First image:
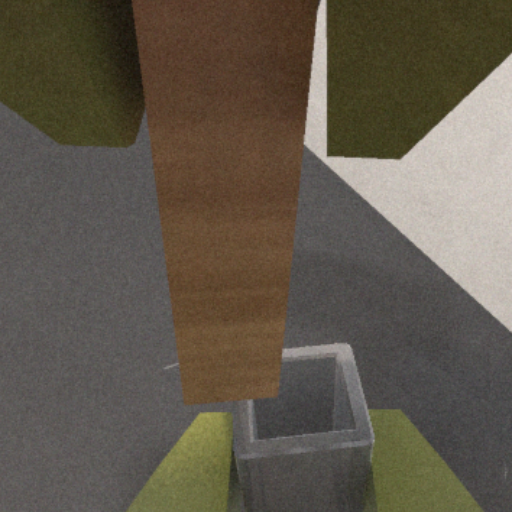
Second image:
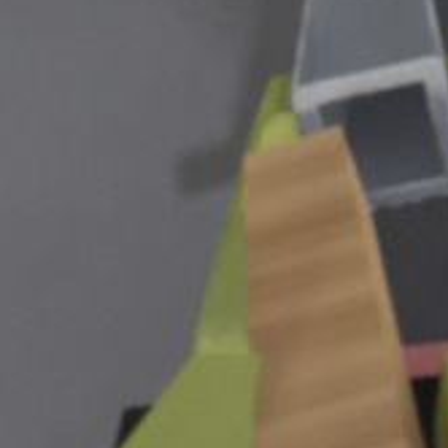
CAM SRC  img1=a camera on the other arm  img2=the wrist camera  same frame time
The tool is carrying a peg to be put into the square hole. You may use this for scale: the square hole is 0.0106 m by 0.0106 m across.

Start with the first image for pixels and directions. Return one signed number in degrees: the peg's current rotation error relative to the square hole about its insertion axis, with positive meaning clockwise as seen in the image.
-3

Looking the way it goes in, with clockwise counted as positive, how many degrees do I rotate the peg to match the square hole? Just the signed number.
+3

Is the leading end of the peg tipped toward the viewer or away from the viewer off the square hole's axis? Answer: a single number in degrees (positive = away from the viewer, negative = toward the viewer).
4

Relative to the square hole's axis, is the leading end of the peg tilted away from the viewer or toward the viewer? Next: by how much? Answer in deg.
away, 4°

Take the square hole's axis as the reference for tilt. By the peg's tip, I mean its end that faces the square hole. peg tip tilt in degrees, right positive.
-6

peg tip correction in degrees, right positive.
6

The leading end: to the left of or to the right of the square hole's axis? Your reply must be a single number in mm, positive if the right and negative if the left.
-7.2

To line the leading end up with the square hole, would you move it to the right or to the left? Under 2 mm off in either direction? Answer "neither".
right

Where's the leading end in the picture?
(227,364)

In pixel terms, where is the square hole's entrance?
(297,393)

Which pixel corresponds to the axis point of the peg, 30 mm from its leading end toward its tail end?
(222,70)

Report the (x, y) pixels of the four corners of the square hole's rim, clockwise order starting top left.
(248,363), (336,354), (352,427), (253,438)

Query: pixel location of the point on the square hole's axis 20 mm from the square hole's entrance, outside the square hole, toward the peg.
(292,249)

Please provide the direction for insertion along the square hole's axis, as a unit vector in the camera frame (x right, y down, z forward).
[0.03, 0.70, 0.71]

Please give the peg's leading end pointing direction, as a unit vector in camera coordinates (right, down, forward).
[-0.08, 0.66, 0.75]

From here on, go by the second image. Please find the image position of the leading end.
(307,181)

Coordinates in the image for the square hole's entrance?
(382,142)

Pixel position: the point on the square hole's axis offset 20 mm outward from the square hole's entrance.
(386,251)

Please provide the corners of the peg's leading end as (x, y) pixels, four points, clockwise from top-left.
(243,156), (339,125), (368,206), (276,235)

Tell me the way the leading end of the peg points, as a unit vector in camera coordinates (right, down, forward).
[-0.10, -0.53, 0.84]

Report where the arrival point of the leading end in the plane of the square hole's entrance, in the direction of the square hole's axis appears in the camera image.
(310,154)

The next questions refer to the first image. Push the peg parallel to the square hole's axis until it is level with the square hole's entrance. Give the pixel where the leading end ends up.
(233,397)

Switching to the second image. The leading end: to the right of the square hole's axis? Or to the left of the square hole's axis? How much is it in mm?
left, 7.1 mm

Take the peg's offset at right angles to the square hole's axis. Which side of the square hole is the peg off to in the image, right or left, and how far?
Left, 7.1 mm
